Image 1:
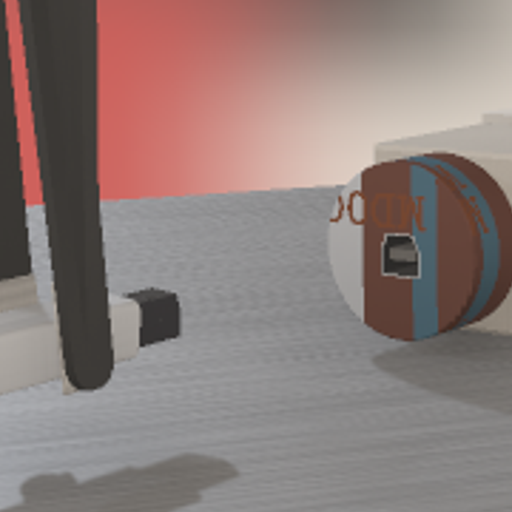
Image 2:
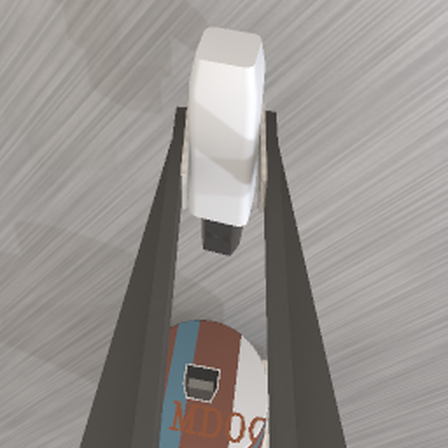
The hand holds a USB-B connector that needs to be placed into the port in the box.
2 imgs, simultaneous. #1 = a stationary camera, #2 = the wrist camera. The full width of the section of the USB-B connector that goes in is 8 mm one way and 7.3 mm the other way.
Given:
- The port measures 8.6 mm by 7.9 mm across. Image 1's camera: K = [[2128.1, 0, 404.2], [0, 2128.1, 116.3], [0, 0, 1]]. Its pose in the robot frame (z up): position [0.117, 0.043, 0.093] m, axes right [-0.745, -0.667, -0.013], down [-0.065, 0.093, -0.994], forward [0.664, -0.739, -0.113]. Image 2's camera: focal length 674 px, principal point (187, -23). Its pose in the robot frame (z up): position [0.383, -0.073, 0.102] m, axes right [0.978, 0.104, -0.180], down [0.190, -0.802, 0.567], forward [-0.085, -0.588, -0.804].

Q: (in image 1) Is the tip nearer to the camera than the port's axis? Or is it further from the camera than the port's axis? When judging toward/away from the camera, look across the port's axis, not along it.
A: Further
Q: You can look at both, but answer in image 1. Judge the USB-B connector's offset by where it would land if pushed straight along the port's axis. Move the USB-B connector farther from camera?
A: No
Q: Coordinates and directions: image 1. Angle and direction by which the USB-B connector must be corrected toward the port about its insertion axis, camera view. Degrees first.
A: 5.0° counterclockwise
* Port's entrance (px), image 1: (400, 255)
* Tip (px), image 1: (164, 311)
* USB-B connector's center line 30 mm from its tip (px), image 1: (38, 343)
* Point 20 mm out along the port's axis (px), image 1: (338, 271)
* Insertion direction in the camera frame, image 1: [0.58, -0.10, 0.81]
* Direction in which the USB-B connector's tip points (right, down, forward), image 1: [0.58, -0.10, 0.81]
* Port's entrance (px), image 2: (200, 383)
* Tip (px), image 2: (220, 238)
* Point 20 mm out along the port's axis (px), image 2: (201, 344)
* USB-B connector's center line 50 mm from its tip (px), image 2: (228, 55)
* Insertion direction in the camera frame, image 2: [0.01, 0.82, 0.57]
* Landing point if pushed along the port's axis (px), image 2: (215, 385)
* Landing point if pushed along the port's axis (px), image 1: (383, 254)
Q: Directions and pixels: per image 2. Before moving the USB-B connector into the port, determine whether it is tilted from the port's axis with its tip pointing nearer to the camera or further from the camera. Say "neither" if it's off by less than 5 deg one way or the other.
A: neither
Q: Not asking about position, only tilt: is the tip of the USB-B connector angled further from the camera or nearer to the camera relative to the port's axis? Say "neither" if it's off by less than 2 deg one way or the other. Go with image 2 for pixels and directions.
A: neither
